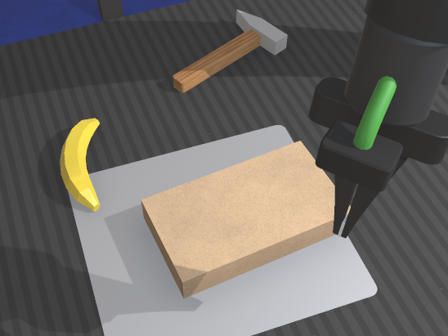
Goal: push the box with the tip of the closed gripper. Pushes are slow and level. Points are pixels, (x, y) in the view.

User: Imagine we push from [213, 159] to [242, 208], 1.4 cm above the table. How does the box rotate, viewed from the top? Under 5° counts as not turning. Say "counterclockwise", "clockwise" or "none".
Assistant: none
